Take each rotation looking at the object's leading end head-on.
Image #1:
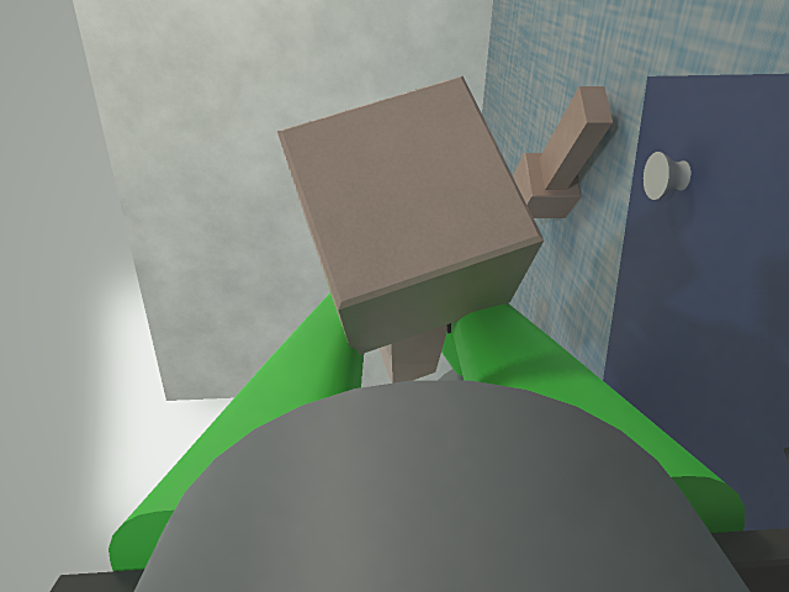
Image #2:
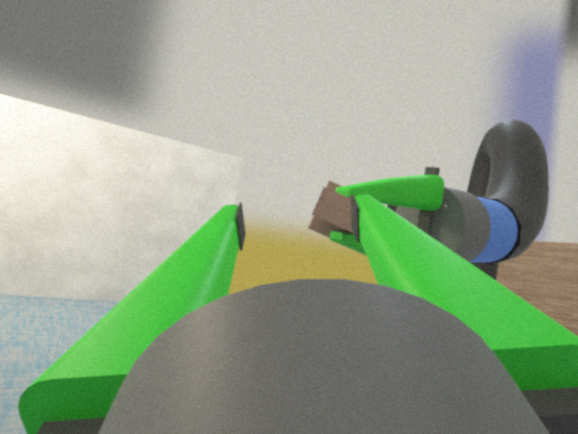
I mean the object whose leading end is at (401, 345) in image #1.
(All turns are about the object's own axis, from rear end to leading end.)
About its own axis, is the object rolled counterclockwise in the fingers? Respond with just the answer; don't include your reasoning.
no

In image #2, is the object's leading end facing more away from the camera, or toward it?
toward
